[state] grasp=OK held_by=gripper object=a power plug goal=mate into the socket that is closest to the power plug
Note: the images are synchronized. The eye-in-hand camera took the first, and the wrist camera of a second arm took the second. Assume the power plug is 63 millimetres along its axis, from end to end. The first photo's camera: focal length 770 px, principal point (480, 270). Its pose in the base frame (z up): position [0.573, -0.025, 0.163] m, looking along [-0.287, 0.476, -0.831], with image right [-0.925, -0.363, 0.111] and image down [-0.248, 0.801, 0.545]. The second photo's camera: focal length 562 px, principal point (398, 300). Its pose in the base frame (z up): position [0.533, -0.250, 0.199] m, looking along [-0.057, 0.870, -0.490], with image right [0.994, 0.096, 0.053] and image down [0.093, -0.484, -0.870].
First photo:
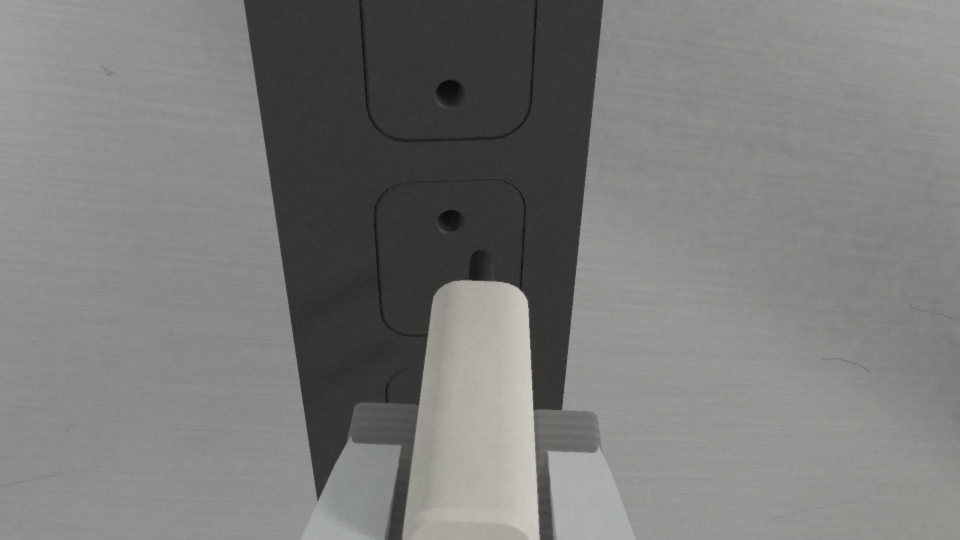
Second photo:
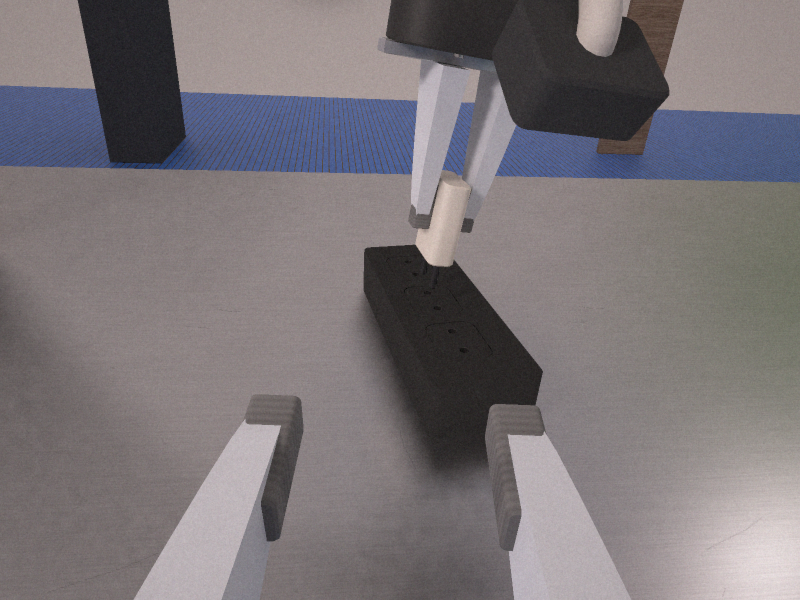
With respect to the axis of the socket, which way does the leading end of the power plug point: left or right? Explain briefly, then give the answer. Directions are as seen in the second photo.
Leading end at (427, 280)
50 mm back along its center line: (445, 200)
If it were straight, that would be at (434, 199)
The difference has a component of 11.3 px right
At about 1.81 px/mm, that's 11.3 / 1.81 = 6.2 mm
Its back end leans asin(6.2 / 50) = 7° that way, so its leading end points left
Answer: Left
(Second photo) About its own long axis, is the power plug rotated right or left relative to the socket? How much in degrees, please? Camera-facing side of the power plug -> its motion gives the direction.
1° left
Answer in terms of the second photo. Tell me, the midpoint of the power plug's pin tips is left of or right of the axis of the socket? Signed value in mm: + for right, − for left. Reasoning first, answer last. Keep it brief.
Leading end at (427, 280), socket at (432, 299)
Gap along the axis ≈ 13.8 mm
Pushed straight in, it lands at (425, 300)
Its miss has a component of 6.9 px left
Scale that way ≈ 1.64 px/mm
Offset = 6.9 / 1.64 = 4.2 mm
Answer: -4.2
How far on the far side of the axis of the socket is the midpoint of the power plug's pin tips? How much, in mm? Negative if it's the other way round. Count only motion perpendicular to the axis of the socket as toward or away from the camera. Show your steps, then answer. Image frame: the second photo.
The second photo: leading end at (427, 280), socket at (432, 299)
The first photo: leading end at (480, 301), socket at (450, 262)
Let g be the gap along the axis, d the offset away from the second photo's camera, and s the offset to the right in the second photo
s ≈ -4.2 mm
In the second photo it looks 11.3 mm out along the axis: 0.87 g + 0.49 d = 11.3
In the first photo it looks 4.4 mm across the axis (right is positive): -0.46 d - 0.89 s = 4.4
Solving: g = 13.8 mm, d = -1.4 mm
Answer: -1.4
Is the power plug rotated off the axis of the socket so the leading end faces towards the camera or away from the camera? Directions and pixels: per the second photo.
Towards
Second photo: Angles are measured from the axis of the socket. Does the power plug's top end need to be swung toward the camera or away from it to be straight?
The top end needs to be swung toward the camera.
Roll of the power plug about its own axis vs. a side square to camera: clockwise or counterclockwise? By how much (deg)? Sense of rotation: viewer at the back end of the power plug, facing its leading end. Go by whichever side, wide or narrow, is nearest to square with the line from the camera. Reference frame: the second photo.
22° counterclockwise
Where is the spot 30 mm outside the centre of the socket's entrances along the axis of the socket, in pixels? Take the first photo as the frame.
(464, 357)
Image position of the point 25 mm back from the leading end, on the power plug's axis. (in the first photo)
(476, 392)
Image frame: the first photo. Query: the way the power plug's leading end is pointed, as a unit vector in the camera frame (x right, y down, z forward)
[0.02, -0.55, 0.83]
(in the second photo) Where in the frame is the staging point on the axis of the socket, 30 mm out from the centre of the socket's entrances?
(436, 255)
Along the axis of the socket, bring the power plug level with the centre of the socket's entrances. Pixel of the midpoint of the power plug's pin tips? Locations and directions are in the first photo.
(472, 261)
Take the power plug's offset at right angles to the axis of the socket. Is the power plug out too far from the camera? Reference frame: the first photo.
Yes
